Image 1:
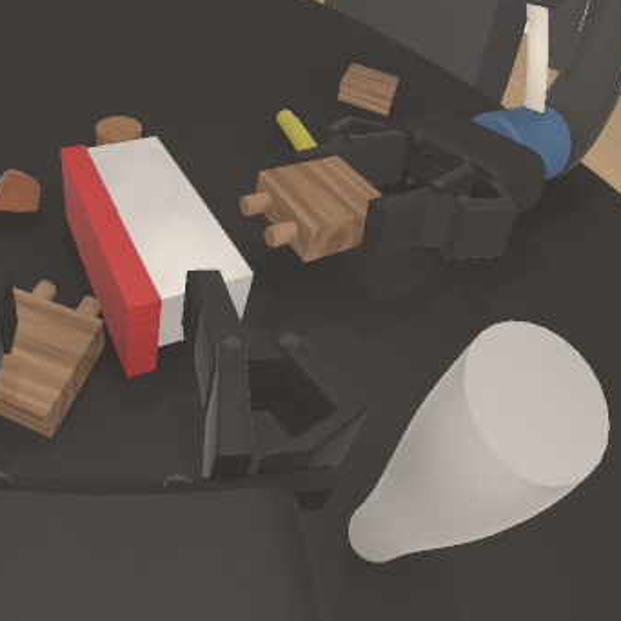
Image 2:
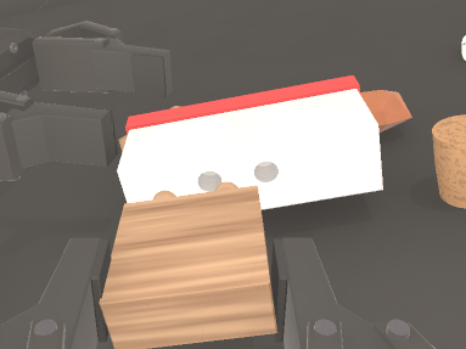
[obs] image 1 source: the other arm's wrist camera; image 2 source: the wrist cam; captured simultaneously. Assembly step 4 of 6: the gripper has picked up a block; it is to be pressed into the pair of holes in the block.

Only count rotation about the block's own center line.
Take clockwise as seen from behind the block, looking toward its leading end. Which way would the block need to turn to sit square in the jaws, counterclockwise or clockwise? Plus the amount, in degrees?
9 deg clockwise
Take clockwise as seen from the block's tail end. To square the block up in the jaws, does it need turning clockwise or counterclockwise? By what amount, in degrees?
9 deg clockwise
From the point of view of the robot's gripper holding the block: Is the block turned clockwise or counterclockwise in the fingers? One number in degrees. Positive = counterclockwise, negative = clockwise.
9
